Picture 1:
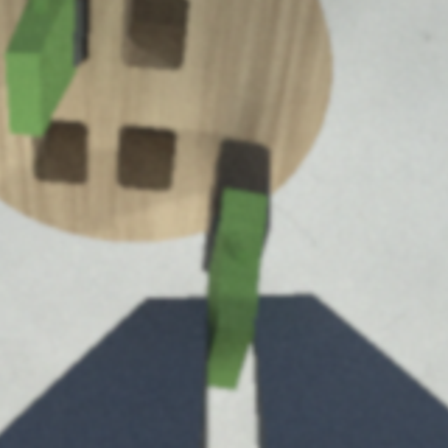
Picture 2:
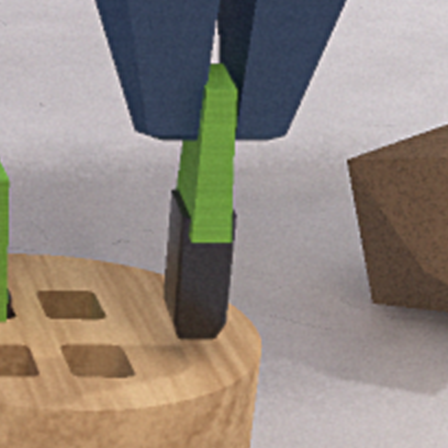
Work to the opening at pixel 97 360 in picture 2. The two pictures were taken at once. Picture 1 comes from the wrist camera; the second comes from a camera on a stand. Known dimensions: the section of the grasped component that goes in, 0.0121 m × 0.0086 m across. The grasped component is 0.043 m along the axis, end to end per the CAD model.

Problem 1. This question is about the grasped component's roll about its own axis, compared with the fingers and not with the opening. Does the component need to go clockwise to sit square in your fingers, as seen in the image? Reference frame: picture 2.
No
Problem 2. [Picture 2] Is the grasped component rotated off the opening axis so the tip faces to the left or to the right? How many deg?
Right, 1°
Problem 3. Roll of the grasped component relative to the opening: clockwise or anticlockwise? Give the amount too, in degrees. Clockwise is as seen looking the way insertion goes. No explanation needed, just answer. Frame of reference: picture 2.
Clockwise, 3°
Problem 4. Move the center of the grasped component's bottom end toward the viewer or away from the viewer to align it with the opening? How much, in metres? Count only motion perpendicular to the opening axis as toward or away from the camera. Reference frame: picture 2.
Toward, 0.0080 m
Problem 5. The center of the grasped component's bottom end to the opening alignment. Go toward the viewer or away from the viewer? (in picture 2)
Toward
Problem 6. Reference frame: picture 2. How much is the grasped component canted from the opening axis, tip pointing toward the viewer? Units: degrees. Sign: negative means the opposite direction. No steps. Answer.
-4
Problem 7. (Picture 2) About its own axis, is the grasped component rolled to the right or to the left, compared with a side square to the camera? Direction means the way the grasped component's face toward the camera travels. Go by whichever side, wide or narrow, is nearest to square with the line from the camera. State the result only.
Right
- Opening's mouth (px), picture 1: [145, 159]
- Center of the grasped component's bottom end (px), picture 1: [240, 160]
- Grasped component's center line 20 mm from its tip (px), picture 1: [235, 241]
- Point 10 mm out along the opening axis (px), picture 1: [140, 192]
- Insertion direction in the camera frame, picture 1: [0.04, -0.73, 0.68]
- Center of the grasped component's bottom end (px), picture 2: [192, 327]
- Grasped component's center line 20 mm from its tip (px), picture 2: [202, 213]
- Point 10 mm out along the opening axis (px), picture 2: [102, 302]
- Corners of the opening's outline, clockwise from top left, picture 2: [58, 344], [120, 344], [137, 377], [73, 377]
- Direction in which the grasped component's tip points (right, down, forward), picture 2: [-0.04, 0.88, 0.47]
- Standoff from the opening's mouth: 0.0041 m
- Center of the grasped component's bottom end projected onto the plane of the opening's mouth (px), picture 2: [190, 350]
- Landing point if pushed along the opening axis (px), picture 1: [240, 148]
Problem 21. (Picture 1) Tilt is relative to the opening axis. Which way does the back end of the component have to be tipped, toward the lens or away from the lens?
Toward the lens
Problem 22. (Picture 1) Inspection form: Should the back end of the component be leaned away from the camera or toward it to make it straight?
The back end should be leaned 4° toward the camera.
